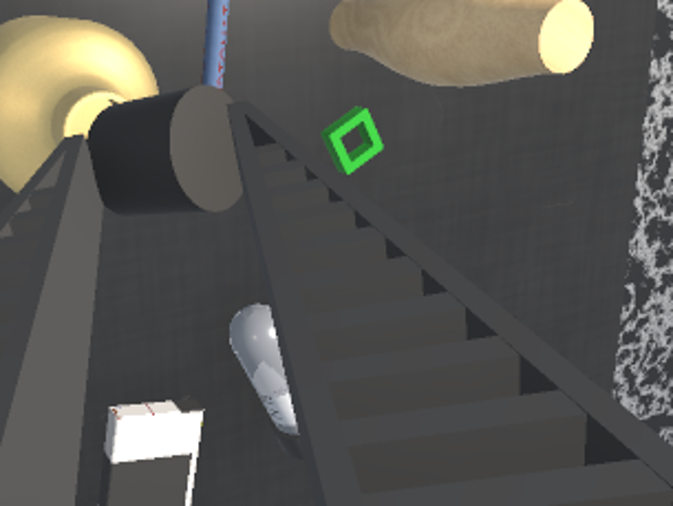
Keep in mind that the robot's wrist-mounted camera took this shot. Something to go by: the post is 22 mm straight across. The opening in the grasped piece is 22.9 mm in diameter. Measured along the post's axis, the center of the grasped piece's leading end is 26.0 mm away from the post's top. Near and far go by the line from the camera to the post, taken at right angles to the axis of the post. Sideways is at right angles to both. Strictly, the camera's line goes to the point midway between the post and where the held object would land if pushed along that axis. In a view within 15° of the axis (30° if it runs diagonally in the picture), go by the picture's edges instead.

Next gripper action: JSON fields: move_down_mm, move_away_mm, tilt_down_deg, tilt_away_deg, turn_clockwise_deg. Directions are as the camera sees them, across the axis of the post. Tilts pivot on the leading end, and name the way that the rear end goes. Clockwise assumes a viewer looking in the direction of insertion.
{"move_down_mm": -3.1, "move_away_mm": 1.2, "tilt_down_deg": 25, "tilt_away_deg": -14, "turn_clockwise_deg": 0}
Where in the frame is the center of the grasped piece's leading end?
(126, 159)
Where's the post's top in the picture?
(102, 131)
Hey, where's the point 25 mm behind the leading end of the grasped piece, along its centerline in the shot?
(208, 148)
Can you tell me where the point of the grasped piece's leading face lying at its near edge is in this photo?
(87, 131)
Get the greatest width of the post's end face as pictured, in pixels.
78 px
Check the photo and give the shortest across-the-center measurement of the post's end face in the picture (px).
72 px
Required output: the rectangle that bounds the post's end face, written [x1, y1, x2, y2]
[64, 92, 138, 169]
